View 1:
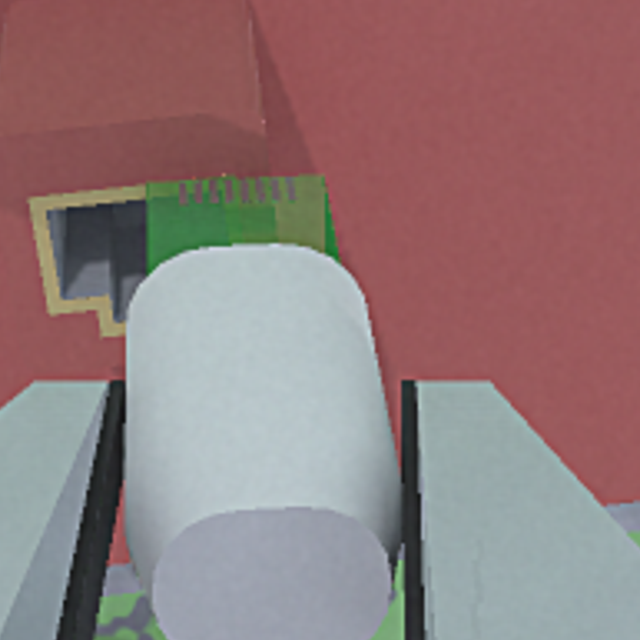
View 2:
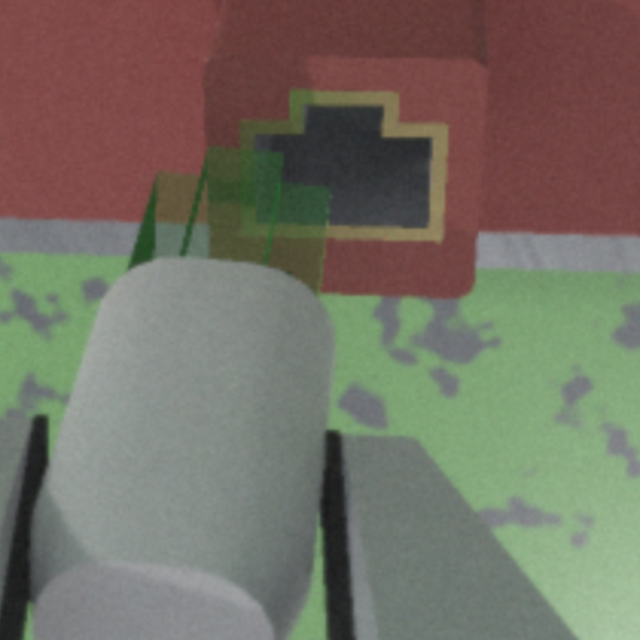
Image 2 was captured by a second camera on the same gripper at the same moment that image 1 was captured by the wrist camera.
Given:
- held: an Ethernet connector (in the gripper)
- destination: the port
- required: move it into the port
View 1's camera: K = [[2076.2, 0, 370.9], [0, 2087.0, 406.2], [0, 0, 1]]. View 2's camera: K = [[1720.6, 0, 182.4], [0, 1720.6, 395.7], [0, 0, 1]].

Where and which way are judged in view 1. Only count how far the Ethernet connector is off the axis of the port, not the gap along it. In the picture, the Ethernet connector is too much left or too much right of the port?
Too much right
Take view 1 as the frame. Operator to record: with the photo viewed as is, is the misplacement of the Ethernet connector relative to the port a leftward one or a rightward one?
Rightward
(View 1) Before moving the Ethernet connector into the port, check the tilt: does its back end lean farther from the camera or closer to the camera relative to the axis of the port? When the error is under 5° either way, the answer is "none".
none
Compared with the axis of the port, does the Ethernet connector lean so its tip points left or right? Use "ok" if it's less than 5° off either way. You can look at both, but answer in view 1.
ok
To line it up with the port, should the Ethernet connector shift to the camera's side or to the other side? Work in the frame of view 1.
the other side
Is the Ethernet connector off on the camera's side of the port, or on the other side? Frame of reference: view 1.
the camera's side
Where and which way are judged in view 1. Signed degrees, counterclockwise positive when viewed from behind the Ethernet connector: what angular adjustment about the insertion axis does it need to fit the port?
+4
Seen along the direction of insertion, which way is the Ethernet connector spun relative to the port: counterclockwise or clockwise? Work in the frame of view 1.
It's spun clockwise.
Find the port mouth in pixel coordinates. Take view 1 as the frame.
[140, 245]
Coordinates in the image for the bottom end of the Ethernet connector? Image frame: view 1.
[237, 222]
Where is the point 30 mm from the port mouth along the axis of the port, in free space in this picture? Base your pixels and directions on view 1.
[142, 485]
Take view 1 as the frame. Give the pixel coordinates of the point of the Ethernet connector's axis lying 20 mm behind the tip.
[251, 371]
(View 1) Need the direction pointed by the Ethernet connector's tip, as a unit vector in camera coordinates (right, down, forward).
[-0.10, -0.51, 0.86]
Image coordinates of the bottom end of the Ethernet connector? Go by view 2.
[241, 220]
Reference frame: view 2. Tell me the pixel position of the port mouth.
[342, 181]
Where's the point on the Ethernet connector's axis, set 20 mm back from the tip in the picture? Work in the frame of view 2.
[206, 386]
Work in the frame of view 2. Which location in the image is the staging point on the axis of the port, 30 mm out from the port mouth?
[312, 441]
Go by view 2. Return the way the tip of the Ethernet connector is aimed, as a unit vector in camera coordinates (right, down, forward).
[0.13, -0.57, 0.81]
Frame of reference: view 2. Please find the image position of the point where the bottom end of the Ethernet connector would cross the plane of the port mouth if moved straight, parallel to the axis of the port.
[244, 204]
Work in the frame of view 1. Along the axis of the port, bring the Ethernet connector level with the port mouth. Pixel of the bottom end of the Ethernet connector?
[235, 207]
